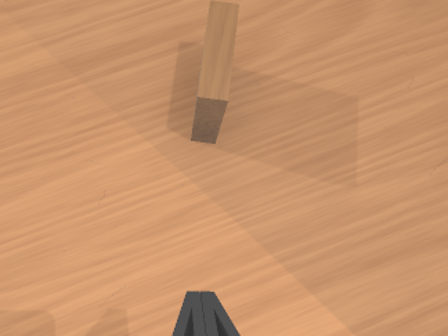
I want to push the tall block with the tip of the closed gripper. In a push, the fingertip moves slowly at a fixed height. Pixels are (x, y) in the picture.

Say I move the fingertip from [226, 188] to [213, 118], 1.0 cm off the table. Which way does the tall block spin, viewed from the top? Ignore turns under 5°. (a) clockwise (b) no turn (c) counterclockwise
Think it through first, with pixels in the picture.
In the picture, it goes mostly up.
The center of mass is at [212, 78]. Projected to the push's height, it's at [209, 96].
The push's line passes through the center of mass.
Pushing up, through the center of mass, slides it with almost no turn.
Answer: b
